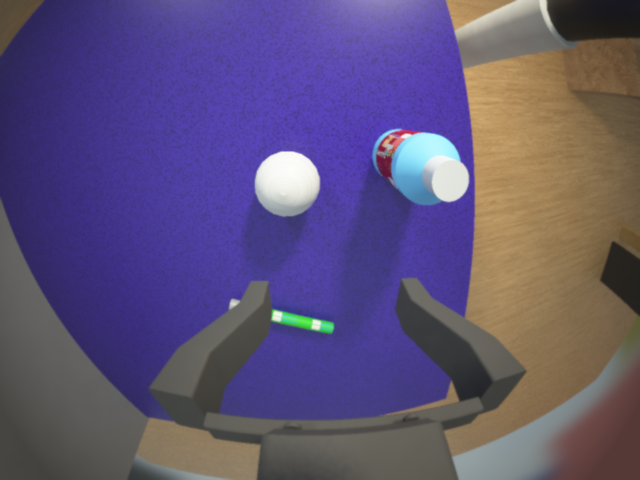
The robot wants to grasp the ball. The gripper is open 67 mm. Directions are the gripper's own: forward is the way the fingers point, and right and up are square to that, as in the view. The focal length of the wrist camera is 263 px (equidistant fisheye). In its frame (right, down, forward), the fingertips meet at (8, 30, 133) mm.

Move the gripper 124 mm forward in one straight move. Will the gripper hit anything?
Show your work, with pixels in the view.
Path of the gripper's tip: (335, 297) to (325, 214)
Height above the table: 161 mm to 37 mm
After 108 mm, a finger hits the ball at (282, 210).
Answer: Yes.

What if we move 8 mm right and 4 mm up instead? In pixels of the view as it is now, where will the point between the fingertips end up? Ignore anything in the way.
(350, 291)

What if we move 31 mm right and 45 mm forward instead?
(375, 255)

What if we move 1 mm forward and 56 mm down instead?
(332, 363)

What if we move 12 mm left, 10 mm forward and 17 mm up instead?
(310, 259)
